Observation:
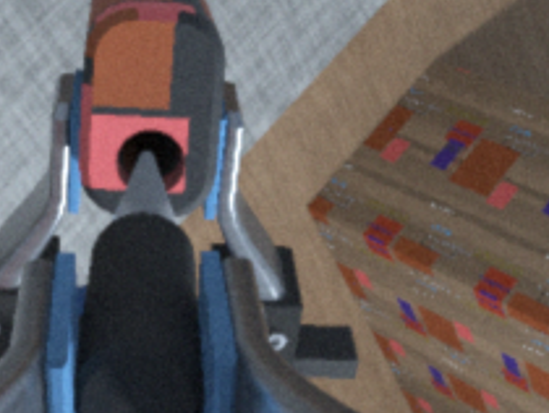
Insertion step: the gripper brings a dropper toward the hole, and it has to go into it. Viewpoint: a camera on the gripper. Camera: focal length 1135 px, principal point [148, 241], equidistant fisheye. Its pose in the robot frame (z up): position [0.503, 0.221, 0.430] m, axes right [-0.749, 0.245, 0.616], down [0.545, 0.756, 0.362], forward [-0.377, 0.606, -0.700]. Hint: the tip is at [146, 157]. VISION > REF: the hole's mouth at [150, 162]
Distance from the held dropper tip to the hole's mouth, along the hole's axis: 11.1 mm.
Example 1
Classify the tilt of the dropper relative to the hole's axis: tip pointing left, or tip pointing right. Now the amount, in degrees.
right, 1.9 degrees

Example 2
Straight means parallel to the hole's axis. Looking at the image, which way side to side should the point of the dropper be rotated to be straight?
Left

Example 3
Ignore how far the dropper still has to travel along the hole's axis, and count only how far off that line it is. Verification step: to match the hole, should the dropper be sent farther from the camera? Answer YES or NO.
YES

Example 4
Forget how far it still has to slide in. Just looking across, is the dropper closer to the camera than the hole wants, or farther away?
closer

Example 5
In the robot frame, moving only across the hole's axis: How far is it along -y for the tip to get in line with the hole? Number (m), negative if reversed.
-0.0045

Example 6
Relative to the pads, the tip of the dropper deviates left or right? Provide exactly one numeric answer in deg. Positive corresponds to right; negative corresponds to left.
1.9

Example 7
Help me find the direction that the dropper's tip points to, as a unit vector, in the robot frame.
[-0.56, 0.28, -0.78]

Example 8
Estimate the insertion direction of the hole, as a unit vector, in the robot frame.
[-0.54, 0.26, -0.80]
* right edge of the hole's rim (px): [185, 160]
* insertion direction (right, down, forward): [-0.02, -0.38, 0.92]
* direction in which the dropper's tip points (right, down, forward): [0.01, -0.38, 0.93]
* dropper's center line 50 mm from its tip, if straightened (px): [156, 296]
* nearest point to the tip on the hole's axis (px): [152, 185]
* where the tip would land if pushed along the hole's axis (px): [145, 136]
